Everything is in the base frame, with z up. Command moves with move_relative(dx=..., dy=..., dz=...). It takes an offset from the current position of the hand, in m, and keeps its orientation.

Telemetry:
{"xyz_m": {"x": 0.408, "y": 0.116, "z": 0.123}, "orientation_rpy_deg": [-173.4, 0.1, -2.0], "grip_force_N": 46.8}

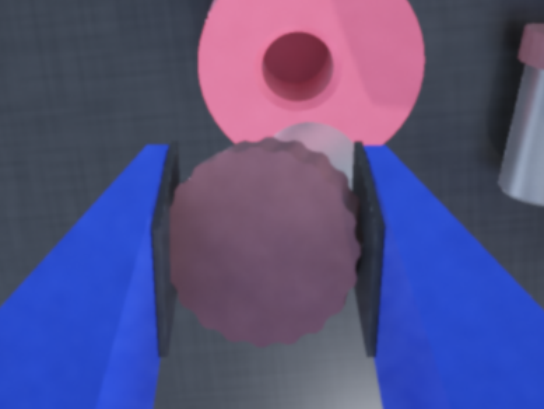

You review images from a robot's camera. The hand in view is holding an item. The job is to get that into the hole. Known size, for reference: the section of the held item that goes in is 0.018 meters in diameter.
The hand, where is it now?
{"x": 0.408, "y": 0.116, "z": 0.123}
